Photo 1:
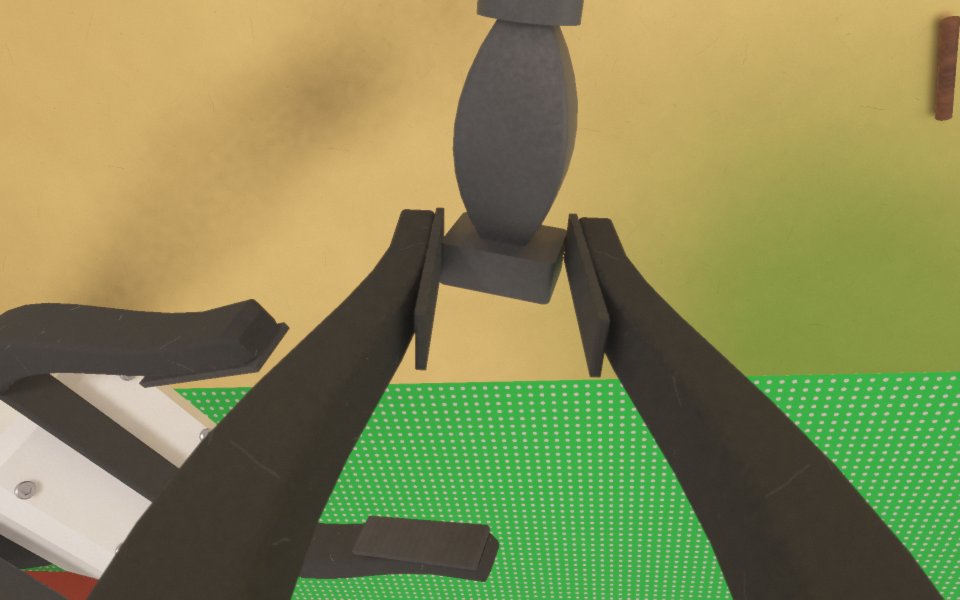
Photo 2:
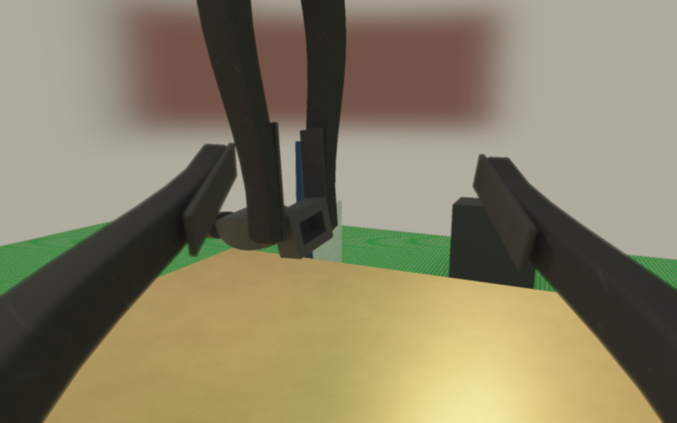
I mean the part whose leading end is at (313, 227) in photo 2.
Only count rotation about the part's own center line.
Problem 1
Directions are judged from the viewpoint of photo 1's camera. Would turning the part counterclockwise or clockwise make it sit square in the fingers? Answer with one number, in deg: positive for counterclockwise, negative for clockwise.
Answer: 15
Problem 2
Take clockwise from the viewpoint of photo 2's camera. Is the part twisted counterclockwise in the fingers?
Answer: yes
